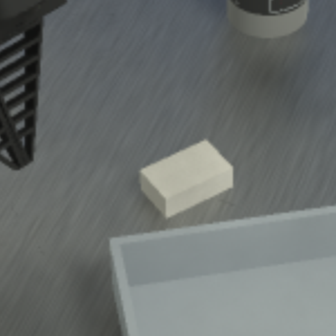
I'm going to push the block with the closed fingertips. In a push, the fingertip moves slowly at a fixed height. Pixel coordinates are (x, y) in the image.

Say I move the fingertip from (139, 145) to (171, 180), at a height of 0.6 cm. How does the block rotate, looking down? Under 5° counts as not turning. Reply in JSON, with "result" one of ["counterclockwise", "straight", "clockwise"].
{"result": "counterclockwise"}
